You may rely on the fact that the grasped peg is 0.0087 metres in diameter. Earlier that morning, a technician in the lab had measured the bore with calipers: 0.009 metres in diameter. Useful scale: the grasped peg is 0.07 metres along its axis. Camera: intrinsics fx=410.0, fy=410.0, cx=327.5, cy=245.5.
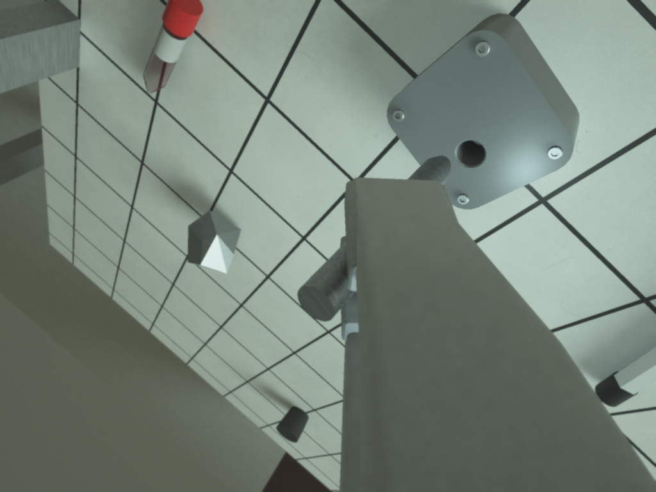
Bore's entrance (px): [470, 153]
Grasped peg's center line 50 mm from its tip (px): [365, 249]
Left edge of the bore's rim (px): [456, 150]
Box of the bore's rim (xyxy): [456, 140, 484, 166]
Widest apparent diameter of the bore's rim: 28 px
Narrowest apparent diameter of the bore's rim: 25 px
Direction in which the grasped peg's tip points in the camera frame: [0.53, -0.52, 0.67]
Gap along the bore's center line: 11.9 mm
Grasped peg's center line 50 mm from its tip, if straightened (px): [376, 262]
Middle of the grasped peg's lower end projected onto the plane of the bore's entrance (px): [452, 148]
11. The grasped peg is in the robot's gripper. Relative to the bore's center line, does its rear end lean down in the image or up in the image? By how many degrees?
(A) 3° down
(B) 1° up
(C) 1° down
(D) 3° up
D
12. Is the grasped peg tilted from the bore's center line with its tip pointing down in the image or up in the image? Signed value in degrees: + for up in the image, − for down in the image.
-3
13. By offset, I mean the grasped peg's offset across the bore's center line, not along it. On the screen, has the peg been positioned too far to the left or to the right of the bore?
It has been positioned too far to the left.
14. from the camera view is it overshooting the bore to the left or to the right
to the left
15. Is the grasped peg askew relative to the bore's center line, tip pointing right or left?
Right
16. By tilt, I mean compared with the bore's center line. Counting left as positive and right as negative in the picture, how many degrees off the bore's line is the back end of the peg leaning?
3°
